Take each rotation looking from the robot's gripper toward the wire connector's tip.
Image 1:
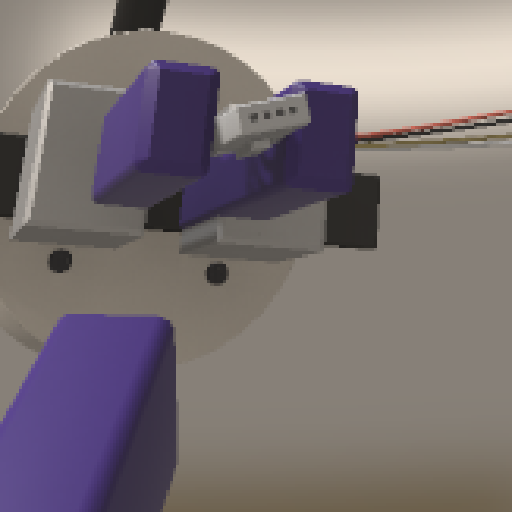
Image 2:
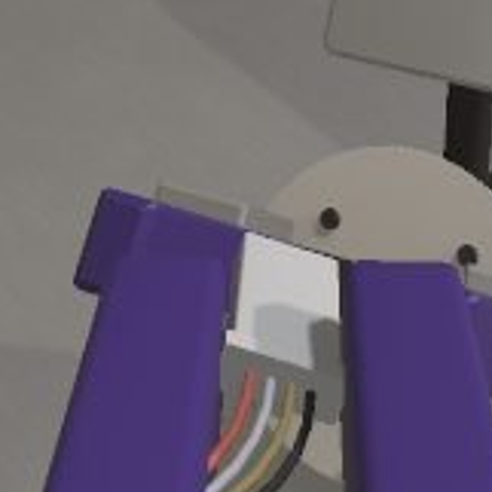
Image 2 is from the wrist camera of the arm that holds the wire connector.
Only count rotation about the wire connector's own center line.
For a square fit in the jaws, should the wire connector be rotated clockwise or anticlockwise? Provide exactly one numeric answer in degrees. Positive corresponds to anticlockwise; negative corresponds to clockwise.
17.5

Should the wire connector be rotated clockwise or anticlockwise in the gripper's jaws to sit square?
Anticlockwise
